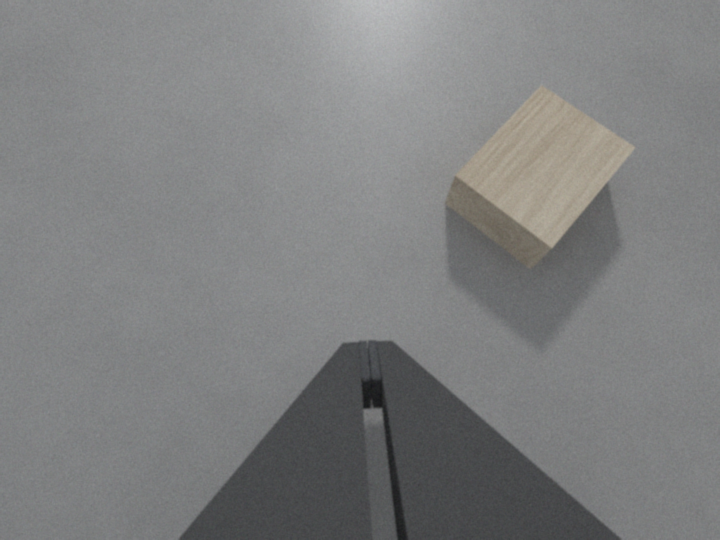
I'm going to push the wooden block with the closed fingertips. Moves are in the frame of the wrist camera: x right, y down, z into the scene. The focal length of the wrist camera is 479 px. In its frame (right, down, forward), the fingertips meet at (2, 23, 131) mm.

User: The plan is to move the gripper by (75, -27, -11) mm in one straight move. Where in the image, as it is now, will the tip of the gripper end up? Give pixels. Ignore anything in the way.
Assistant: (668, 252)

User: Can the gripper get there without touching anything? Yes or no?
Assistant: Yes
